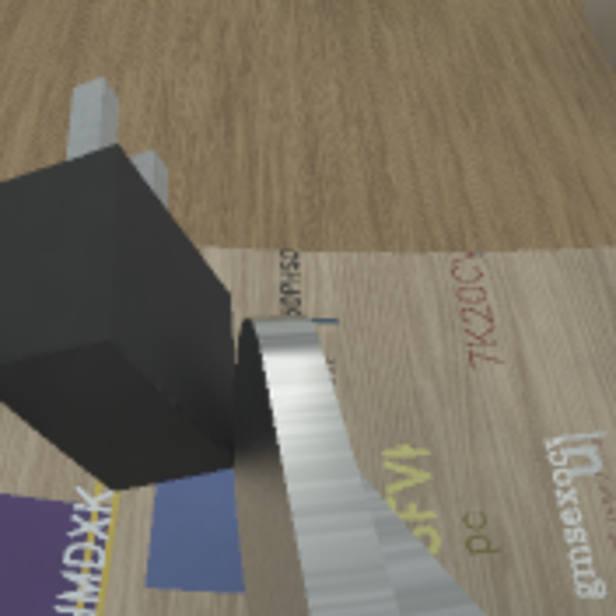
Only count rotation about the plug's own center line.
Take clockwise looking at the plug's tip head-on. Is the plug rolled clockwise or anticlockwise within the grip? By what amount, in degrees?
28 degrees clockwise

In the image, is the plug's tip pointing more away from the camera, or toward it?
away

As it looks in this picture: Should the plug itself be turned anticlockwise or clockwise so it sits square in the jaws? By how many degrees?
28 degrees clockwise

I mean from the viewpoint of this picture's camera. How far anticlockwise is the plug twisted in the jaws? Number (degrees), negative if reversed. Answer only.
28
